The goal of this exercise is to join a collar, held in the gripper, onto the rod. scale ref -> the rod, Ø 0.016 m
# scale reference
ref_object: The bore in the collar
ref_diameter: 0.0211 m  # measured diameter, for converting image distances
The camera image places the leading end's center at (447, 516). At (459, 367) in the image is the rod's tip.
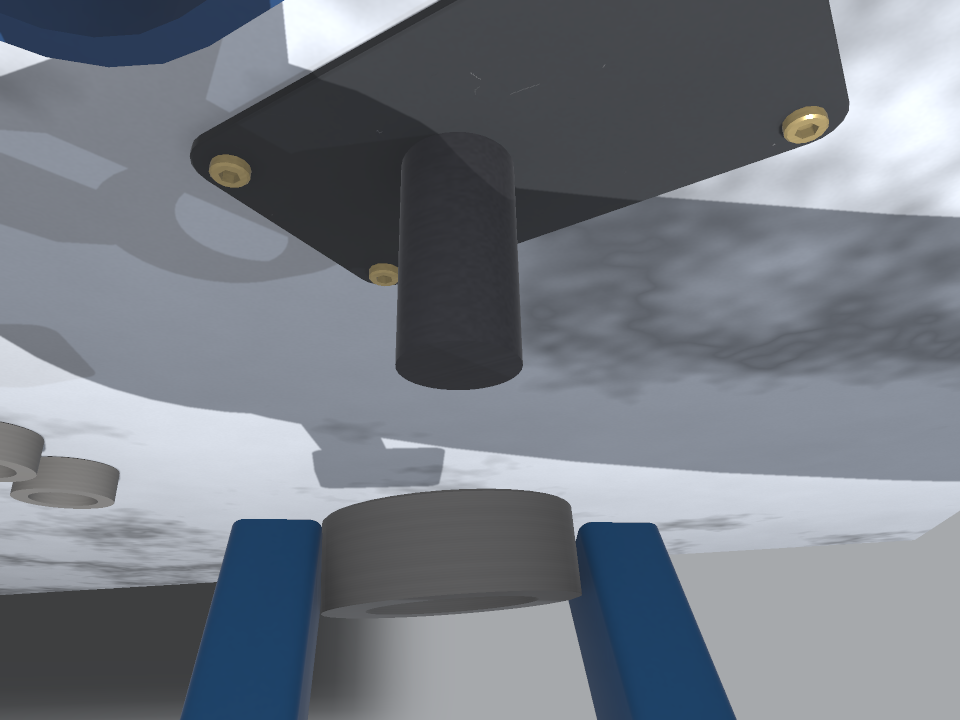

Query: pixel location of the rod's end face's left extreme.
(395, 367)

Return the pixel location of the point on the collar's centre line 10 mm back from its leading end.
(452, 599)

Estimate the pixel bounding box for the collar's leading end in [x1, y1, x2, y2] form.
[322, 488, 570, 538]

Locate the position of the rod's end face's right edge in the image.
(522, 367)

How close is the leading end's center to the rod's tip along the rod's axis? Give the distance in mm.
17 mm

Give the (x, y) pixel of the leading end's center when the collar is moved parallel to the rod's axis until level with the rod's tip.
(447, 393)

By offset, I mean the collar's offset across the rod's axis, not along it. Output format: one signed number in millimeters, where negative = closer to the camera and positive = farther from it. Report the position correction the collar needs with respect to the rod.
-9

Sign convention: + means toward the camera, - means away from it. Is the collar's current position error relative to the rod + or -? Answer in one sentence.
The error is -.

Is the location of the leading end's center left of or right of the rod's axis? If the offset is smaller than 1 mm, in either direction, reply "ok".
Left

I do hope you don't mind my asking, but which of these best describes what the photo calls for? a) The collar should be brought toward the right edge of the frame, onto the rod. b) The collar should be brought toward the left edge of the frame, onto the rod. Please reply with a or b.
a

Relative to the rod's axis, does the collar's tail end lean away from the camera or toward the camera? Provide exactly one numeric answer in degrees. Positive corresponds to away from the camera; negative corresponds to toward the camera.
0

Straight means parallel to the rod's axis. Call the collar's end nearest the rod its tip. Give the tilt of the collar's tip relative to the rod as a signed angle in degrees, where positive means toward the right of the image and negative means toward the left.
-3°

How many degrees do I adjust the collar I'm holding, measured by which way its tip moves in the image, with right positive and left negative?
3°

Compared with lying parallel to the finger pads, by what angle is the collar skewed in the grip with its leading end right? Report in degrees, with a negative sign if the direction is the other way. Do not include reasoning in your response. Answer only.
-3
